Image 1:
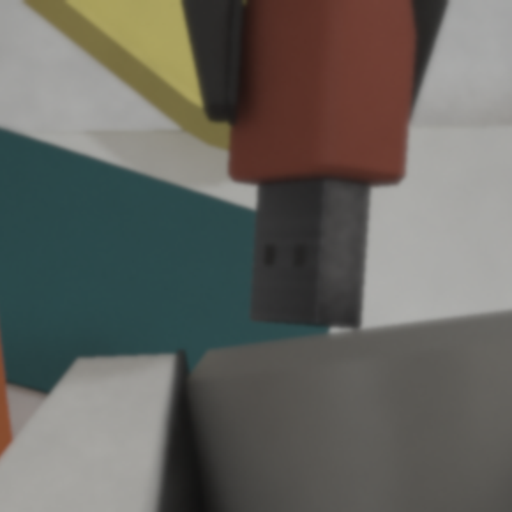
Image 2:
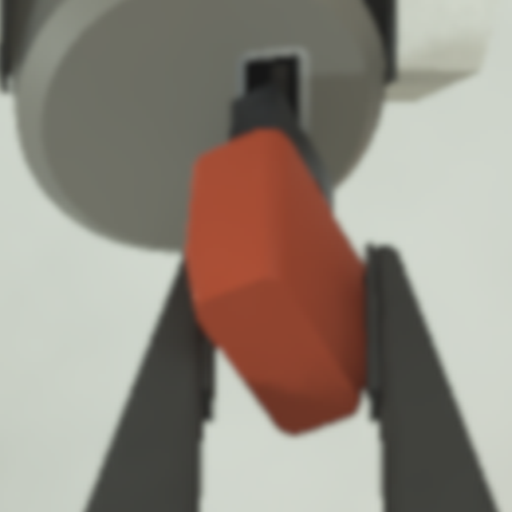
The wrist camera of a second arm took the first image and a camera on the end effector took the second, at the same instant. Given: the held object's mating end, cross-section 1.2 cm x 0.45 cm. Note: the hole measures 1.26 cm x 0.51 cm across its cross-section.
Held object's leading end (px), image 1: [303, 324]
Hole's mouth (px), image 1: [314, 337]
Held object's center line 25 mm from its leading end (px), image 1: [322, 25]
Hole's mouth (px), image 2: [272, 115]
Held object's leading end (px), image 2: [283, 140]
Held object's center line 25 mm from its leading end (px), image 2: [281, 320]
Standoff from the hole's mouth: 0.12 cm
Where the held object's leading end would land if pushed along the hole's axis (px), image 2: [280, 133]
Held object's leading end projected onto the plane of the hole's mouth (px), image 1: [305, 338]
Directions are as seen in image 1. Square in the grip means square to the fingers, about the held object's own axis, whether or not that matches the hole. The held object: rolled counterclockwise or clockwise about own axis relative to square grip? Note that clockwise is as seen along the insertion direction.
Counterclockwise
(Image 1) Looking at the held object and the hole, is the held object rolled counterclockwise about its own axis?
Yes
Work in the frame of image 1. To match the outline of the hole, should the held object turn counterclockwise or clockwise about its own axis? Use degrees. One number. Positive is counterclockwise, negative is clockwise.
-27
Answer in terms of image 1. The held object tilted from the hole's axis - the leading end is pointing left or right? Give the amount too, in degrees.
Left, 12°
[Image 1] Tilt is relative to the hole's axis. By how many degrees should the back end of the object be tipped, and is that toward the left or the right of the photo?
12°, toward the left.
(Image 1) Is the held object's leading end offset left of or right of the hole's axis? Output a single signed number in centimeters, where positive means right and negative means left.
-0.08
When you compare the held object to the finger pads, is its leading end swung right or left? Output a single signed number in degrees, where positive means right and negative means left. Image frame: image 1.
0
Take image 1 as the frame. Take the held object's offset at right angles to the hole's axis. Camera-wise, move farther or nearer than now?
Nearer
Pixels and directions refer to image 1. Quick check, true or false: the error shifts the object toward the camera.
False
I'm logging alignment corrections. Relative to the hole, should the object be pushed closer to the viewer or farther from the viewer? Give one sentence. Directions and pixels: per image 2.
It should be pushed closer to the viewer.
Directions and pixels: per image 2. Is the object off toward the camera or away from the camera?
away from the camera
